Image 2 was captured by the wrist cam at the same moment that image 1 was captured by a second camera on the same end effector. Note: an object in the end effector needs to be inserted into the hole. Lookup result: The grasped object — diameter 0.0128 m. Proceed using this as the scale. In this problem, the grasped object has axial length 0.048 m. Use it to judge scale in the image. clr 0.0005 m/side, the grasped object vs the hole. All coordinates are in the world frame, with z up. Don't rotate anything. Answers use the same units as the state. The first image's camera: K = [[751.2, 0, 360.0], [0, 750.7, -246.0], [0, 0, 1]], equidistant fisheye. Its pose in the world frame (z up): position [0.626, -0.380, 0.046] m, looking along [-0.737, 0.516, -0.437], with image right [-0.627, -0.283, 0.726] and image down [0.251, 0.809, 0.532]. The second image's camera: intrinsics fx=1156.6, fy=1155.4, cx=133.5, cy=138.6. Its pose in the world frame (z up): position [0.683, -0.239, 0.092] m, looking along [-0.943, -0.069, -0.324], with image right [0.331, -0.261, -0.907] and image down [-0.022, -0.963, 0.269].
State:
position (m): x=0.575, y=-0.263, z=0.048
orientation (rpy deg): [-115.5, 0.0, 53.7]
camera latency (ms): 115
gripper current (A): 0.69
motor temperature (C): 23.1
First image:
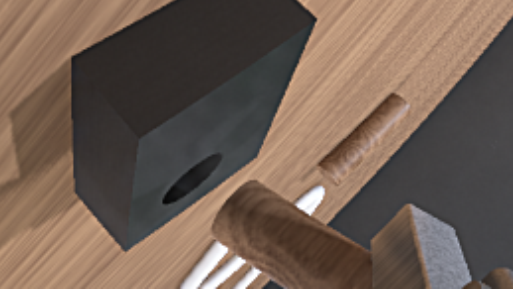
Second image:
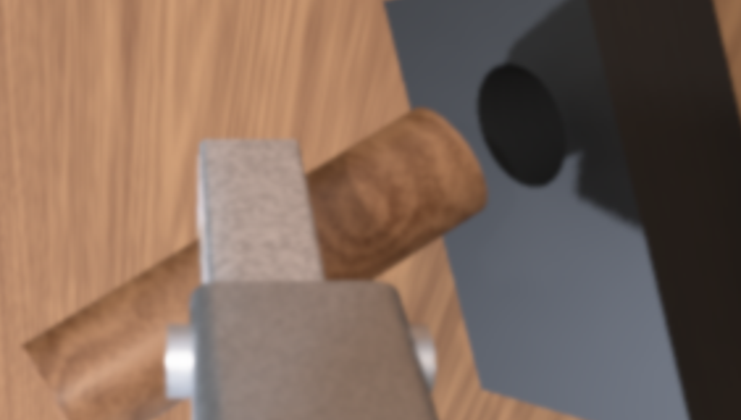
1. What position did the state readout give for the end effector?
x=0.575, y=-0.263, z=0.048
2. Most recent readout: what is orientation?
[-115.5, 0.0, 53.7]
